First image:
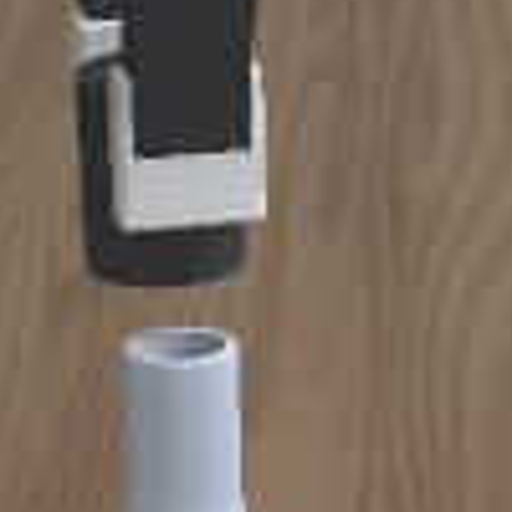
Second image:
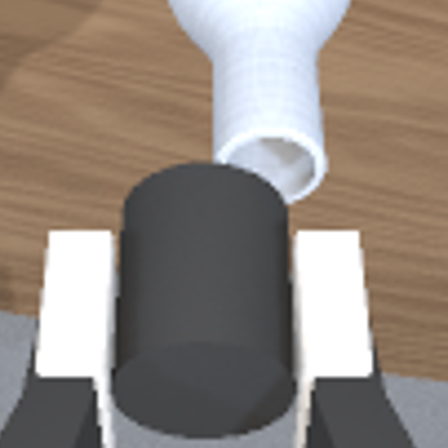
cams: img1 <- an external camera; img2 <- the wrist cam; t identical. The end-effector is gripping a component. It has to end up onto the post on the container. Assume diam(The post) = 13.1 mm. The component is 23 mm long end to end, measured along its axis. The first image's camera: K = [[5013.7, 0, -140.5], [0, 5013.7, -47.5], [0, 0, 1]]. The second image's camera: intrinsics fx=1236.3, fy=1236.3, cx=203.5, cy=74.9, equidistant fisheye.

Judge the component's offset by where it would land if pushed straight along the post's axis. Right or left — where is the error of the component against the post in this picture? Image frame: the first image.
Left

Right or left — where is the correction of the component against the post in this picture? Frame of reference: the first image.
Right

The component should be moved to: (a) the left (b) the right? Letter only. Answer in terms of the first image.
b

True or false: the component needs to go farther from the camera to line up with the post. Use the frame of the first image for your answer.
False
